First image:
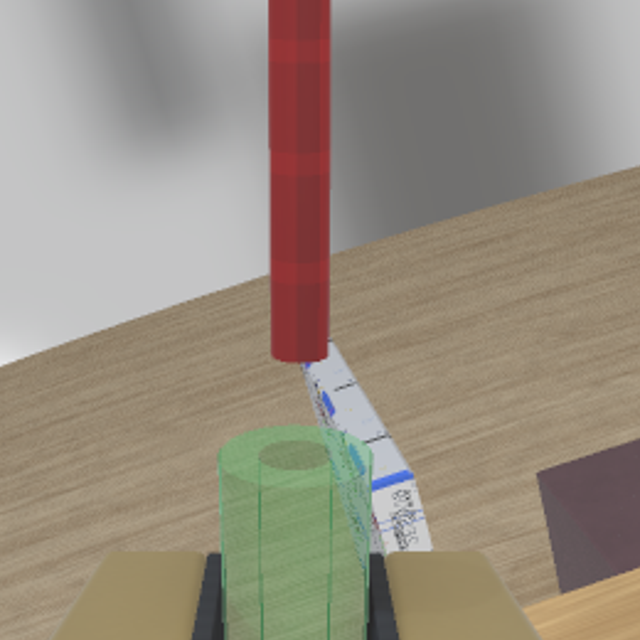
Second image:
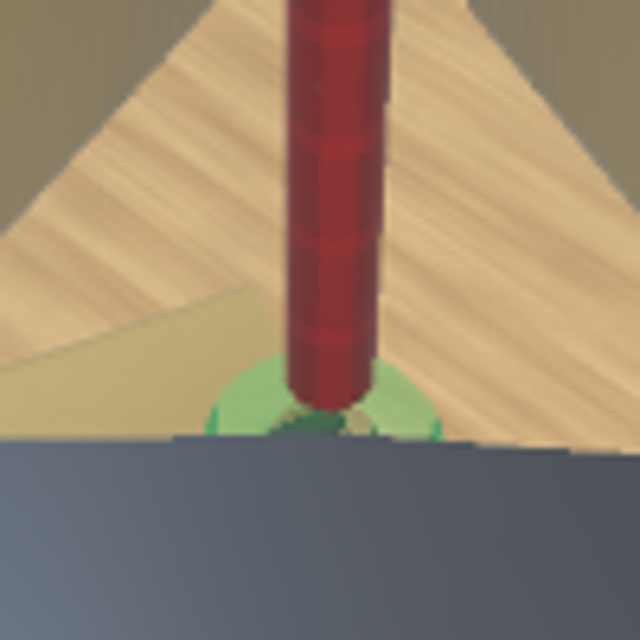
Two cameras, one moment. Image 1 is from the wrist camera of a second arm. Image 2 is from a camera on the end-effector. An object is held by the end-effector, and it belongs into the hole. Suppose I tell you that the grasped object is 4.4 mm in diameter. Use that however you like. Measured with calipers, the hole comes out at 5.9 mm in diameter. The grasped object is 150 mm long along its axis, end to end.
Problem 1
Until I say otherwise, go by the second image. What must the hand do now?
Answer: It's lined up and straight, so guide it straight in.
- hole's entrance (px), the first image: (295, 454)
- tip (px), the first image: (299, 353)
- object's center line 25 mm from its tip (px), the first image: (299, 24)
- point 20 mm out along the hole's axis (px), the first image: (295, 206)
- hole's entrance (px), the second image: (323, 448)
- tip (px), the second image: (329, 372)
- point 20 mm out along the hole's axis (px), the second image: (327, 244)
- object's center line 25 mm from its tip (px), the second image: (337, 82)
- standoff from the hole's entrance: 8 mm
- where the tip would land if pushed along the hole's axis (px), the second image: (327, 453)
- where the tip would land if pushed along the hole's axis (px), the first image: (299, 454)
